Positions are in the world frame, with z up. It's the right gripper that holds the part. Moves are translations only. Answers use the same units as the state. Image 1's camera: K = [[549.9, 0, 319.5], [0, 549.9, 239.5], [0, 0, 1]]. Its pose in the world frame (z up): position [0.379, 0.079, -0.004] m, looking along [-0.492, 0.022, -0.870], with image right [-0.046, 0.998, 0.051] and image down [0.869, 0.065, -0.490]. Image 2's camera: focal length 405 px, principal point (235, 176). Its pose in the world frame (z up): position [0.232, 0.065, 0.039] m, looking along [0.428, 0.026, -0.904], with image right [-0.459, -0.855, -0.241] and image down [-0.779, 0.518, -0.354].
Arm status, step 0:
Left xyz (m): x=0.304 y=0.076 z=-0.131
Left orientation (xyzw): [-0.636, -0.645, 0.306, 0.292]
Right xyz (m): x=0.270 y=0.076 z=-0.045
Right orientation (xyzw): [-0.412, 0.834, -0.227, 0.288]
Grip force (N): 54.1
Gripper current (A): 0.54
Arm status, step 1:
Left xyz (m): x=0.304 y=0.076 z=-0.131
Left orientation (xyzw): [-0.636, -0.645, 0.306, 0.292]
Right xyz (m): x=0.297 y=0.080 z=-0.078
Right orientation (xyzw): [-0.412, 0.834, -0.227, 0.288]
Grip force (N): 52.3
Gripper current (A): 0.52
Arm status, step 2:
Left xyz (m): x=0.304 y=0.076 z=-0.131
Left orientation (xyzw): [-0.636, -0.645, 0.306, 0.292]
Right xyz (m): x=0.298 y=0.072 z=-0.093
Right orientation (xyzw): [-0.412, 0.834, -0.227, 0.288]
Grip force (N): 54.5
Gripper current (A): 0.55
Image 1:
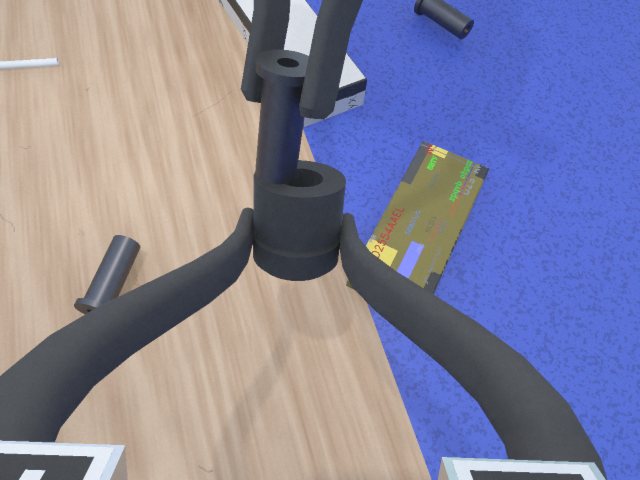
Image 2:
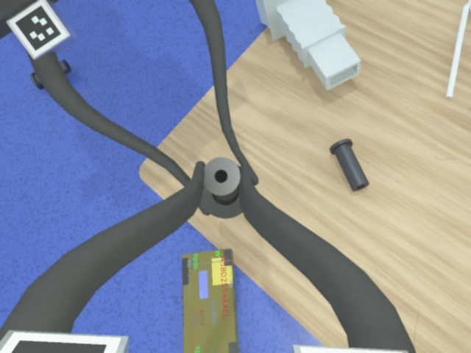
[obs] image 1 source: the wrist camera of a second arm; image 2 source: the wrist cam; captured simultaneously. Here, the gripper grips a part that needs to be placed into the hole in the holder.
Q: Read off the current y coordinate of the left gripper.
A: 0.076
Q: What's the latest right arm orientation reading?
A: [-0.412, 0.834, -0.227, 0.288]
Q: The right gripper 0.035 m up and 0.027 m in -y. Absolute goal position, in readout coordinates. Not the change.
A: x=0.298 y=0.045 z=-0.058
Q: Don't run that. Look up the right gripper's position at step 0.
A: x=0.270 y=0.076 z=-0.045
